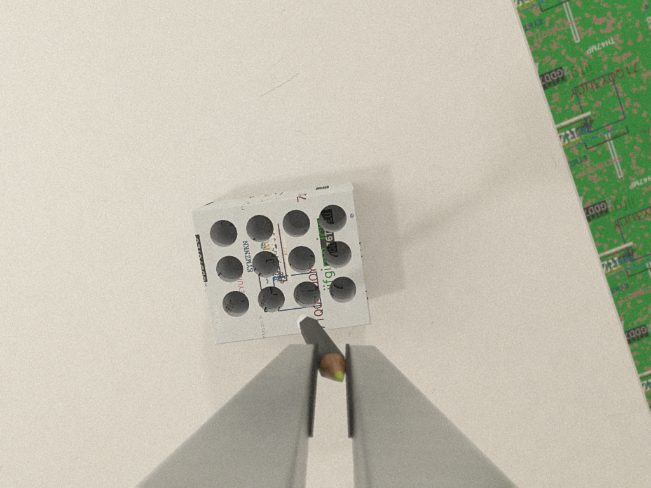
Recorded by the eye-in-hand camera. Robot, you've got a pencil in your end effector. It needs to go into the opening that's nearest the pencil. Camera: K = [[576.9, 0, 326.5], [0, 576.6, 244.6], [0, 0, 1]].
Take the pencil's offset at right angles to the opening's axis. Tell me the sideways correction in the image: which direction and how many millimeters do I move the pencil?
Left, 2.0 mm

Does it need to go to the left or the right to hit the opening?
left

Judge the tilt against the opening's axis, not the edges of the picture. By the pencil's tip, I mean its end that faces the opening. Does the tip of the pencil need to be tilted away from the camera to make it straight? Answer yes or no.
no

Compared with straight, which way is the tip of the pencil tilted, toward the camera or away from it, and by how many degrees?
Away from the camera, 11°

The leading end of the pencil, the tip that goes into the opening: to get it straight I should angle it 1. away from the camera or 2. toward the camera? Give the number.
2

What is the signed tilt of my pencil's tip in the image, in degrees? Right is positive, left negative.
-5°
